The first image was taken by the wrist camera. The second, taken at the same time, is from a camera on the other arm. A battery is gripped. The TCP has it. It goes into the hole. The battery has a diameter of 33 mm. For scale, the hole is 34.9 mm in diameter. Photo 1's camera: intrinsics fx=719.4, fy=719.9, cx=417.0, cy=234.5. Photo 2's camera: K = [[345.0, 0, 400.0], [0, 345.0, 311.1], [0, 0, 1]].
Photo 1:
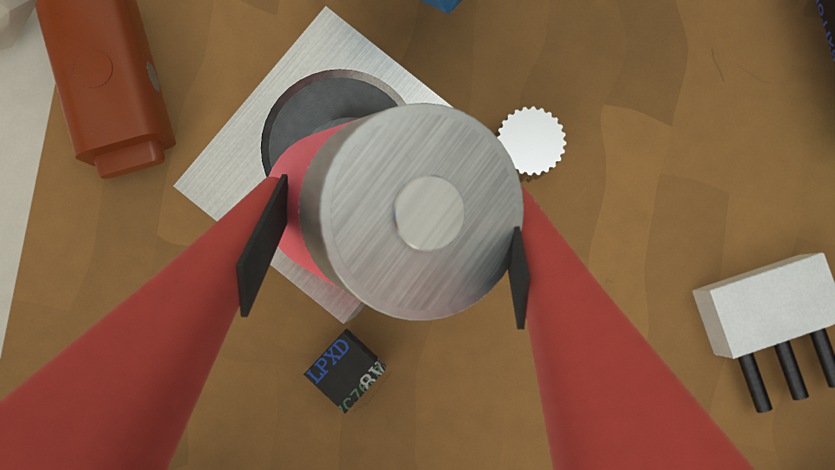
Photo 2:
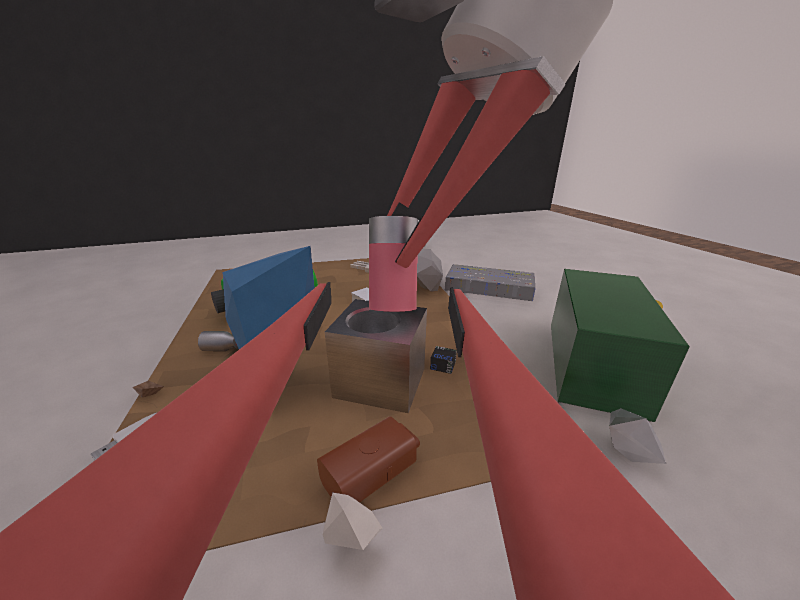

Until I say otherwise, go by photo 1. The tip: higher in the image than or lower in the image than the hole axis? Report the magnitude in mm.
14.3 mm lower
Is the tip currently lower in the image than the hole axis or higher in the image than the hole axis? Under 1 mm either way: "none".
lower
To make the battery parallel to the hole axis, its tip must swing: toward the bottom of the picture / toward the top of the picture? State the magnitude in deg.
8 degrees down
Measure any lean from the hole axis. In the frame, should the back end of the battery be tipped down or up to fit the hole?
up
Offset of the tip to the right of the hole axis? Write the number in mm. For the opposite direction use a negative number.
-0.6
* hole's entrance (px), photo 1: [340, 146]
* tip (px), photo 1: [335, 203]
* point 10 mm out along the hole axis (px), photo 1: [337, 137]
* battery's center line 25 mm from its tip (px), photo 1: [364, 206]
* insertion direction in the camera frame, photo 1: [-0.03, 0.08, 1.00]
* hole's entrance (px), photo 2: [373, 319]
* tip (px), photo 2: [392, 308]
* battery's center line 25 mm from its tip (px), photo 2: [393, 272]
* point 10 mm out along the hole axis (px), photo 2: [372, 306]
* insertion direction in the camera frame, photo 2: [-0.01, 0.89, 0.46]
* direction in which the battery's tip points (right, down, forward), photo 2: [-0.01, 0.99, 0.13]
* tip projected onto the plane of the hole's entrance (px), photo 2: [392, 315]
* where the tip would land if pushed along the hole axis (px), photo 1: [337, 206]
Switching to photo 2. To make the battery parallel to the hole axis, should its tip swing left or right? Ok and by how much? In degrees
1 degree right
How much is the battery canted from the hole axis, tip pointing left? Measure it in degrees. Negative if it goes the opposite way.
1
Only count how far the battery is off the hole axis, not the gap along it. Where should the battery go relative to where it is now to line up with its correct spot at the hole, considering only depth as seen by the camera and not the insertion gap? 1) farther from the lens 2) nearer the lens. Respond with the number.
2
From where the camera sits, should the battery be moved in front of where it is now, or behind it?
in front
